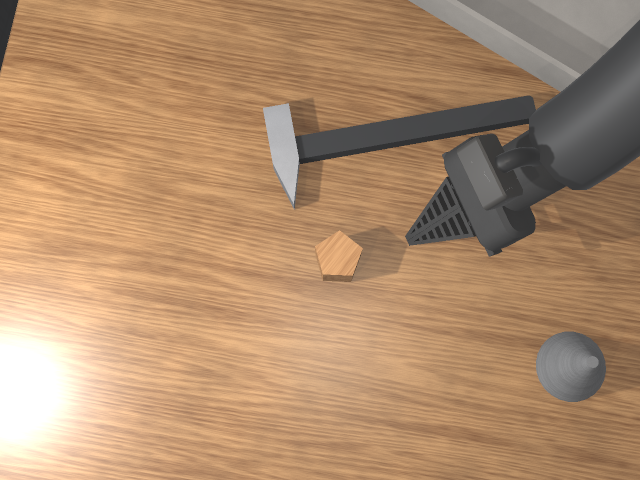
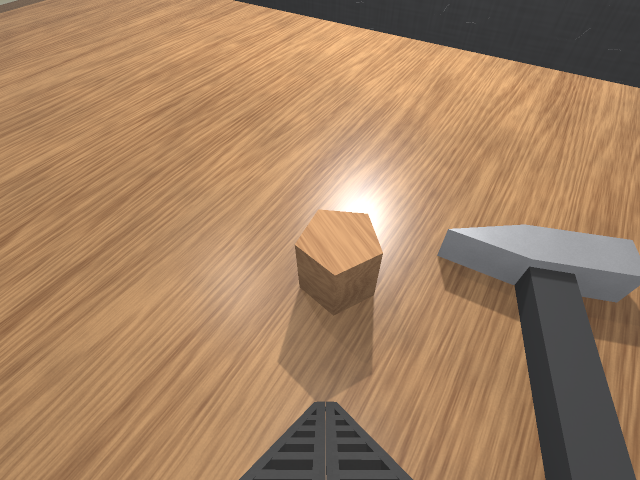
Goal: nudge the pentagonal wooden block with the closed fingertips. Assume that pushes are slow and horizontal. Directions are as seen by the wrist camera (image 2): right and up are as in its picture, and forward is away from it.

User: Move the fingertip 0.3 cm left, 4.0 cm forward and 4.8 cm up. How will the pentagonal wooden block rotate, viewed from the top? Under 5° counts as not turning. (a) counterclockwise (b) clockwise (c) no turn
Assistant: b

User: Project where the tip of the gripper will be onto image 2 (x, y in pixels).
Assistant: (318, 282)

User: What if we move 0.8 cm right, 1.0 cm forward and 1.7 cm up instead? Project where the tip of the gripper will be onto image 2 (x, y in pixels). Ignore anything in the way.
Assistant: (342, 358)
